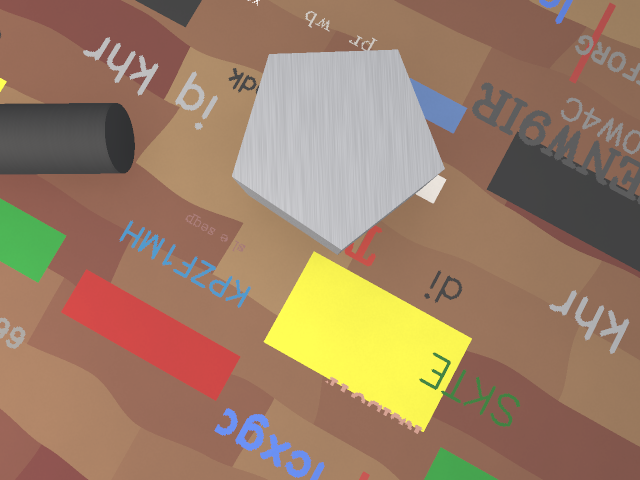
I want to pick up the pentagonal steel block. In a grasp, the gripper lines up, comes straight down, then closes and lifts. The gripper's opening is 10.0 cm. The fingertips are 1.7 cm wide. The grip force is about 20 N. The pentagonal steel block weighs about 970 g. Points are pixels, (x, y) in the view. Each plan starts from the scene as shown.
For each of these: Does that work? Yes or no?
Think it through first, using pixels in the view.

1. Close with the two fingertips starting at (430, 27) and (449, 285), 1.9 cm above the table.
Way in: clear.
The fingers overlap it by 1.7 cm from their tips.
They only catch its edge, so the first finger pushes it aside.
Answer: No

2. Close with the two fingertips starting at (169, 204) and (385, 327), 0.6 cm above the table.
Way in: clear.
Between the pads: nothing. They close 0.7 cm to the side of it.
Answer: No

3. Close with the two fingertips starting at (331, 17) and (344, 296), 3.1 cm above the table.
Way in: clear.
The fingers overlap it by 0.4 cm from their tips.
Width at the pads: 6.9 cm
Once gripped, the pads press on it head-on.
Weight: about 970 g
Center of mass: (335, 152), 0.2 cm horizontally from the middle of where it's gripped
The pads can hold that.
Answer: Yes
